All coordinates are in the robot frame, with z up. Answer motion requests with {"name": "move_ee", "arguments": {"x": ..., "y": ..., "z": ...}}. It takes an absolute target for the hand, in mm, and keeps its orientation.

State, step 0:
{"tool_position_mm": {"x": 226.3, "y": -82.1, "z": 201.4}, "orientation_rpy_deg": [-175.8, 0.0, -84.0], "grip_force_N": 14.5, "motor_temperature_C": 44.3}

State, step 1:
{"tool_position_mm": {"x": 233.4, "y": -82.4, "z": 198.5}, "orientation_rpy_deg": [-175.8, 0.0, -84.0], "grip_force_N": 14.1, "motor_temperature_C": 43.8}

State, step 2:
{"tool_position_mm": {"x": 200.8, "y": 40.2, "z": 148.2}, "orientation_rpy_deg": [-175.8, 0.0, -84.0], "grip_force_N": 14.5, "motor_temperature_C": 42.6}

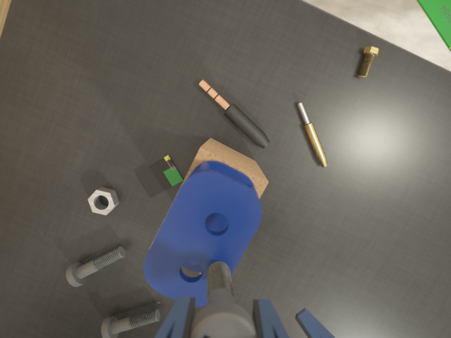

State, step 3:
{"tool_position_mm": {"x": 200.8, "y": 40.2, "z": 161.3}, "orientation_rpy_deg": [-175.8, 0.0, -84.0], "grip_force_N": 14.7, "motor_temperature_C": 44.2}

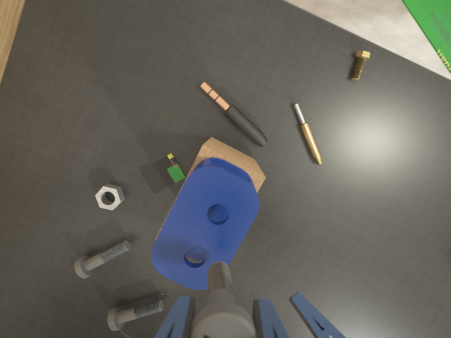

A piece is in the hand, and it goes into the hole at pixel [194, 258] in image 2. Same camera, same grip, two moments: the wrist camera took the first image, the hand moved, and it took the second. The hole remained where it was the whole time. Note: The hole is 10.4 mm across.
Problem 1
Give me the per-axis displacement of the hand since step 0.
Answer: {"x": -25.5, "y": 122.3, "z": -40.1}

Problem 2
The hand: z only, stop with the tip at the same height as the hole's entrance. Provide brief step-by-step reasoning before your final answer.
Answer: Now at {"x": 200.8, "y": 40.2, "z": 161.3}
Move by {"x": 0.0, "y": 0.0, "z": -13.7}
x: 200.8 + 0.0 = 200.8
y: 40.2 + 0.0 = 40.2
z: 161.3 - 13.7 = 147.6
So: {"name": "move_ee", "arguments": {"x": 200.8, "y": 40.2, "z": 147.6}}
